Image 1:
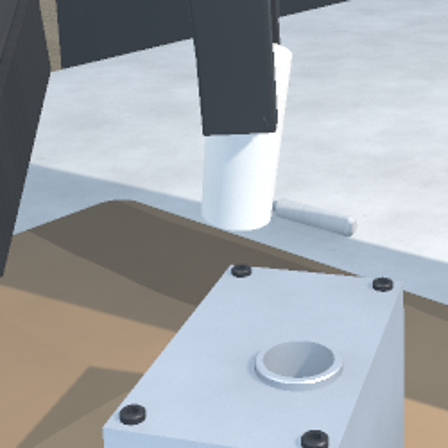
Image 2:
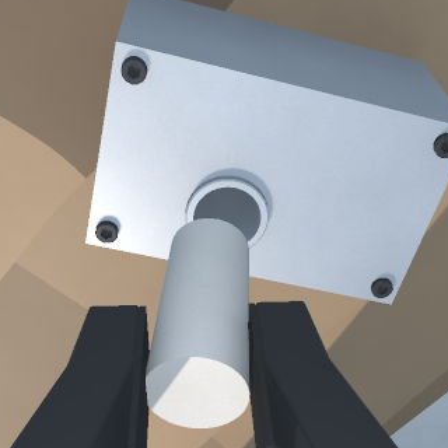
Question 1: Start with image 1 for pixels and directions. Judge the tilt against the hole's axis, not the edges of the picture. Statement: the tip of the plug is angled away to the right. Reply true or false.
false
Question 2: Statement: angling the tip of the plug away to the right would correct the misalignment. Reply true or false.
true
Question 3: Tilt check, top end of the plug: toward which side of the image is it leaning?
Right
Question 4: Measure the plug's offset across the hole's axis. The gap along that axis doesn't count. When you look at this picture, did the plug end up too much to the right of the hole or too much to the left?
left
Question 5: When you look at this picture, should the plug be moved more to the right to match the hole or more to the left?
right
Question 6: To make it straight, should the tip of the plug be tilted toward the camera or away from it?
The tip should be tilted 5° toward the camera.
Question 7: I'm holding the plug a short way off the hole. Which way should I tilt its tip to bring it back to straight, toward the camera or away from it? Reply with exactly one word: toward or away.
toward
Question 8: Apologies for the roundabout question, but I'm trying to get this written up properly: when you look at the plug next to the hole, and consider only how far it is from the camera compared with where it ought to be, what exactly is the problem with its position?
It's too close to the camera
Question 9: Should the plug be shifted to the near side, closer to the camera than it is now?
No
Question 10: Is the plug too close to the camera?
Yes.
